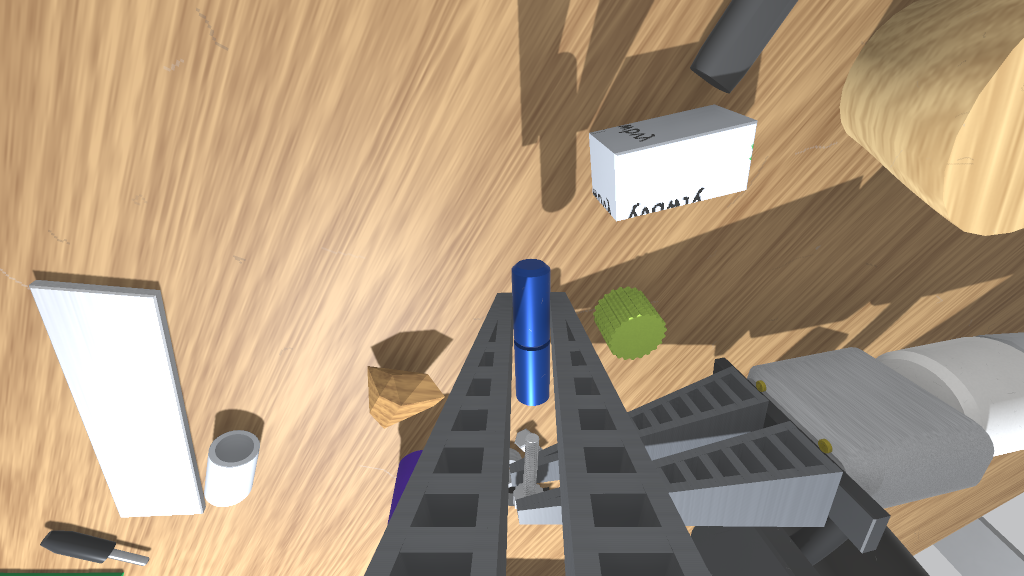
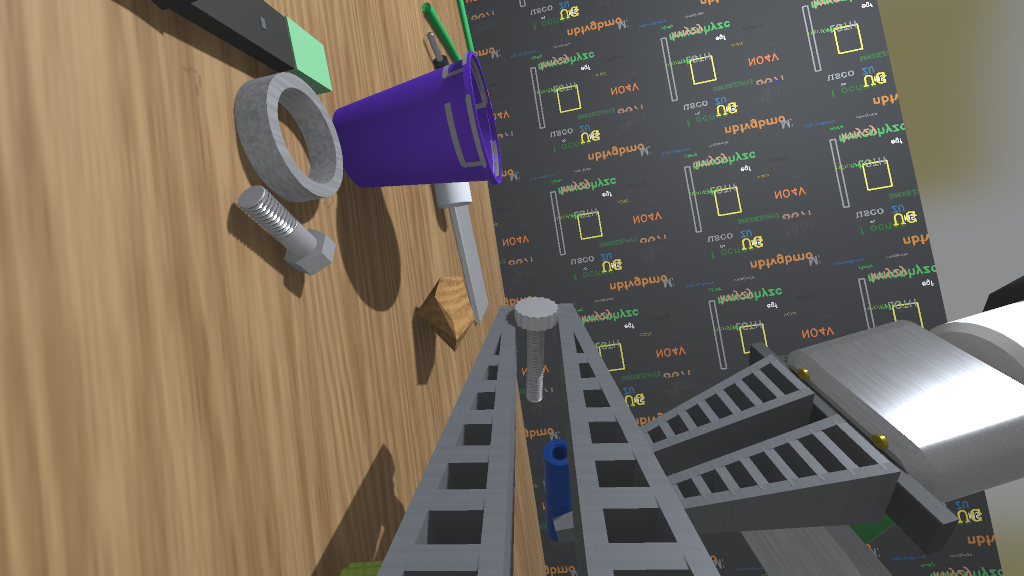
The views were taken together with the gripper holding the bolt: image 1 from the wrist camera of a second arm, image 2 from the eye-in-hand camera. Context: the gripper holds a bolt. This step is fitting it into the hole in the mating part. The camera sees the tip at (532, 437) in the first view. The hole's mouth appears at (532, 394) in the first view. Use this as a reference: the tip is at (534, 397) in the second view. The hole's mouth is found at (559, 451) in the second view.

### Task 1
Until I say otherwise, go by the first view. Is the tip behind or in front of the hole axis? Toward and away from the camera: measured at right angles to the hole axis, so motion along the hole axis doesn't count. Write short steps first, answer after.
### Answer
The first view: tip at (532, 437), hole at (532, 394)
The second view: tip at (534, 397), hole at (559, 451)
Let g be the gap along the axis, d the offset away from the first view's camera, and s the offset to the right in the first view
s ≈ -0.3 mm
In the first view it looks 15.0 mm out along the axis: 0.76 g - 0.65 d = 15.0
In the second view it looks -7.4 mm across the axis (right is positive): -0.97 d + 0.25 s = -7.4
Solving: g = 26.2 mm, d = 7.6 mm
=> Behind
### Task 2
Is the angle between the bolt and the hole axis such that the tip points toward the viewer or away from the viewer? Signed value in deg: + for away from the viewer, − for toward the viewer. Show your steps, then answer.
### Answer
Tip at (532, 437)
20 mm back along its center line: (529, 479)
If it were straight, that would be at (533, 477)
The difference has a component of 2.8 px toward the viewer
At about 2.25 px/mm, that's 2.8 / 2.25 = 1.2 mm
Its tail end leans asin(1.2 / 20) = 3° that way, so its tip points away from the viewer
=> 3
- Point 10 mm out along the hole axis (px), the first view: (533, 418)
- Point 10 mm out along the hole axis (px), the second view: (559, 431)
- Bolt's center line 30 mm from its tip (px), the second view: (536, 310)
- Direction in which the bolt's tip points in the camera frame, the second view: [0.00, 0.91, 0.42]
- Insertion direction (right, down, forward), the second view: [0.05, 0.87, 0.49]
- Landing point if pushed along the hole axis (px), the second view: (536, 455)
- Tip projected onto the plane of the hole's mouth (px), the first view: (531, 378)
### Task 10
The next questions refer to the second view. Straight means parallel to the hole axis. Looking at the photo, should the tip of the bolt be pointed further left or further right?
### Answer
It should be pointed further right.
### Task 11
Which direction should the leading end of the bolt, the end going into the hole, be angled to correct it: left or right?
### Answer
right
